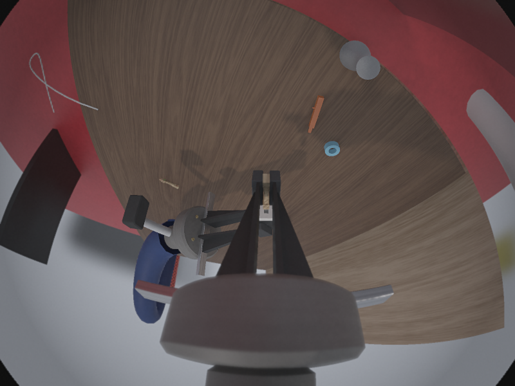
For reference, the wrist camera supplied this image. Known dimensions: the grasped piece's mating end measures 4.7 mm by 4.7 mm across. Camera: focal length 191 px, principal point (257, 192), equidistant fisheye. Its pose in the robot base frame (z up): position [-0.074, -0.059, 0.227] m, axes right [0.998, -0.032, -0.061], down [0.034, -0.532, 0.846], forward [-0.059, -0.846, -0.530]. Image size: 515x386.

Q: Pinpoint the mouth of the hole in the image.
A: (266, 211)

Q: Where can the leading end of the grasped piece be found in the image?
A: (266, 207)

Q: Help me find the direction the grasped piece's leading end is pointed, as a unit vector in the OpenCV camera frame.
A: [0.04, 0.51, 0.86]

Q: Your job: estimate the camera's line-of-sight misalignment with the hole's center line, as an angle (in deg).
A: 25°

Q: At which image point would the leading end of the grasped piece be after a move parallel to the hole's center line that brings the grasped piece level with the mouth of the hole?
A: (266, 212)

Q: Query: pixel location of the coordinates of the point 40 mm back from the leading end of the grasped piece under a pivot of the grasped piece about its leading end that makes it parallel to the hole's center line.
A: (266, 185)

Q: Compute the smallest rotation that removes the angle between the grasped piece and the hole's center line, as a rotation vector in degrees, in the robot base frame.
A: [0, 0, 0]

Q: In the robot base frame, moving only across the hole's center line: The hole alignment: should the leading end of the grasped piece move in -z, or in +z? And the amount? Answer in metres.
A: -z, 0.0016 m

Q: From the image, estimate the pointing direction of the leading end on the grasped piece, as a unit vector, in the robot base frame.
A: [0.00, -1.00, -0.03]

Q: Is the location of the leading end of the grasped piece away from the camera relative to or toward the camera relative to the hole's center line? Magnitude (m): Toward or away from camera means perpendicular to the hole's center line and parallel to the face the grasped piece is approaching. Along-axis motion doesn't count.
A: Toward, 0.0016 m

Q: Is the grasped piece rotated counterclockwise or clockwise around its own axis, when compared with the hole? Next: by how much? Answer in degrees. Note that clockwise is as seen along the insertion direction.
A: Unclear from this view: somewhere between 29° clockwise and 29° counterclockwise. A closer look or another angle would help.

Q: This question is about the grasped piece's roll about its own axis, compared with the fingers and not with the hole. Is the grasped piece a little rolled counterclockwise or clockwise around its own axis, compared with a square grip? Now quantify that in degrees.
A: Can't tell exactly from this view: somewhere between 34° clockwise and 23° counterclockwise. A closer look or another angle would help.

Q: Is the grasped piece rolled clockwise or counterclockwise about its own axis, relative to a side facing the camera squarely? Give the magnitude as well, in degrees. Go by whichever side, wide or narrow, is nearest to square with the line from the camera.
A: Can't tell exactly from this view: somewhere between 38° clockwise and 20° counterclockwise. I'd look again from closer, or from another side.
